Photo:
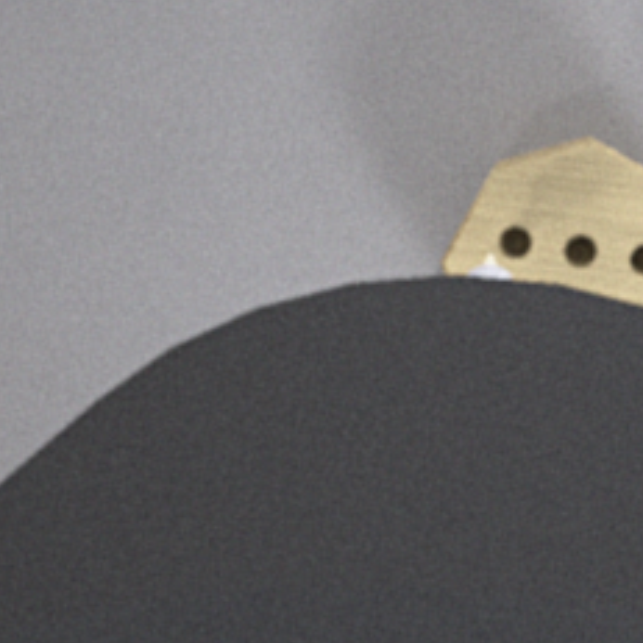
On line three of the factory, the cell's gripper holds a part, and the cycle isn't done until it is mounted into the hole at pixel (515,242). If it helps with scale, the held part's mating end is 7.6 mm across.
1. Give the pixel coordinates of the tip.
(490, 256)
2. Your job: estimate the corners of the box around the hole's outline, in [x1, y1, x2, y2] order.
[498, 225, 532, 259]
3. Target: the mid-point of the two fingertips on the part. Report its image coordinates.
(484, 353)
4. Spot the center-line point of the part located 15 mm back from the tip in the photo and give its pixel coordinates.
(489, 269)
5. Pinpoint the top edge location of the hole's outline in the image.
(515, 225)
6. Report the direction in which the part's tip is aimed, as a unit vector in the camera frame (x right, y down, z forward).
[0.03, -0.28, 0.96]
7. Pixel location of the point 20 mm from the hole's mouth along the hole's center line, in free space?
(513, 254)
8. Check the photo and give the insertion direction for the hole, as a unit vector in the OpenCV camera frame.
[0.07, -0.23, 0.97]
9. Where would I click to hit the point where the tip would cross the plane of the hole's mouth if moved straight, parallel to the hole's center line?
(491, 254)
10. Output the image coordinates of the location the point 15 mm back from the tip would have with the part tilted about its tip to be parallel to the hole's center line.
(487, 266)
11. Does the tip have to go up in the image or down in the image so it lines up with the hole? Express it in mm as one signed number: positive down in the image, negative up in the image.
-3.5
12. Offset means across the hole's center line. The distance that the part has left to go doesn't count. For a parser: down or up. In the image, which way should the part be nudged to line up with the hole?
up
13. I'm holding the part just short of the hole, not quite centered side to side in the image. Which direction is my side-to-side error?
Leftward.
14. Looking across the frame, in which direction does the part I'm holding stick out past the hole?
To the left.
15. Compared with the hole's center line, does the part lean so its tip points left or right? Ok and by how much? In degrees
Left, 2.2°
